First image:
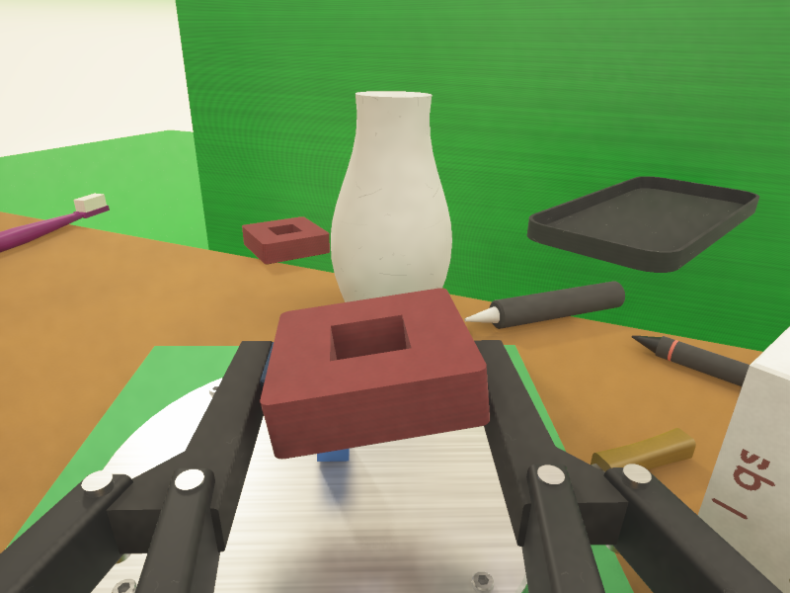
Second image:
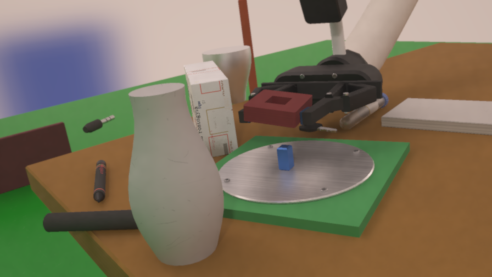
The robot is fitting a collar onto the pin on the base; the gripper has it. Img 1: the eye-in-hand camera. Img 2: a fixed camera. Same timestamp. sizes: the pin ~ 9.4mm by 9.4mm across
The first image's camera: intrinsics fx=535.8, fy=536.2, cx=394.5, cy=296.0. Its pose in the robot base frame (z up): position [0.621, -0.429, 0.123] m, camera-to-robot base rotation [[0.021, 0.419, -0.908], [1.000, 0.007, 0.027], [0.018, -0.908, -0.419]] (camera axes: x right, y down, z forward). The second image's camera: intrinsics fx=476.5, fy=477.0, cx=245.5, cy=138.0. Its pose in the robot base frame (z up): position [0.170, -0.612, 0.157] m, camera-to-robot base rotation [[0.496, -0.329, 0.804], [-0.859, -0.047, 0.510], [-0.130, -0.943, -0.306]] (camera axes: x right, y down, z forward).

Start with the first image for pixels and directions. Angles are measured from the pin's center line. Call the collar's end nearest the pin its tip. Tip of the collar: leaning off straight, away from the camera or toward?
Toward
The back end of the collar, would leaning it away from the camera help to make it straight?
No
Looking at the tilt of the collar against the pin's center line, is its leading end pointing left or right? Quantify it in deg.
Right, 8°
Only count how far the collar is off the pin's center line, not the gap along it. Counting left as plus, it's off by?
-11.7 mm
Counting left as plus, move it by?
11.7 mm
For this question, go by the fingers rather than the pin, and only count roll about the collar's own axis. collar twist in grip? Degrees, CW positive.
-4°
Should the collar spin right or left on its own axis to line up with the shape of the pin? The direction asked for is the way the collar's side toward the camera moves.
Left
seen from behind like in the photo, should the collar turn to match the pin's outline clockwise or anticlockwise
clockwise
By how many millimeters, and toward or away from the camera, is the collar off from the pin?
21.6 mm toward the camera.
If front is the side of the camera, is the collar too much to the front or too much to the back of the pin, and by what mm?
Too much to the front, 21.6 mm.
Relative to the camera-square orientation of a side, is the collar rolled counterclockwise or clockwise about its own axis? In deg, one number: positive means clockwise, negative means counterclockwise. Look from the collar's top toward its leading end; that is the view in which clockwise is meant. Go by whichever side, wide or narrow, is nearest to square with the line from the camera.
1
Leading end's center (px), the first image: (376, 385)
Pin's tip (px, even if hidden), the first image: (332, 400)
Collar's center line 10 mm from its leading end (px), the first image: (370, 348)
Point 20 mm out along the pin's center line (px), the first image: (330, 340)
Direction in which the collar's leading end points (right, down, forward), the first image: [0.12, 0.91, 0.38]
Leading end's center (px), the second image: (278, 115)
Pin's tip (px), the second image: (284, 146)
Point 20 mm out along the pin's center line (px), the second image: (281, 122)
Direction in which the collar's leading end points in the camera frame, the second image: [0.03, 0.91, 0.40]
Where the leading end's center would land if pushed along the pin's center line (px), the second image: (281, 136)
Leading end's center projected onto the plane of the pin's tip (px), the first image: (376, 448)
